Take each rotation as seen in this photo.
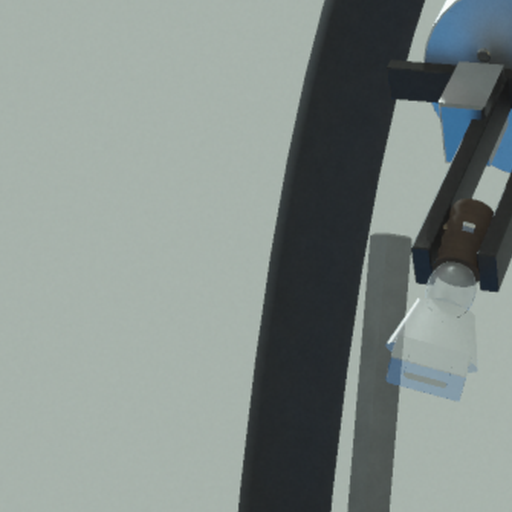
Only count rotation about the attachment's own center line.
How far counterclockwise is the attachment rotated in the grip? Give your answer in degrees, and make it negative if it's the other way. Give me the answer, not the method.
-16
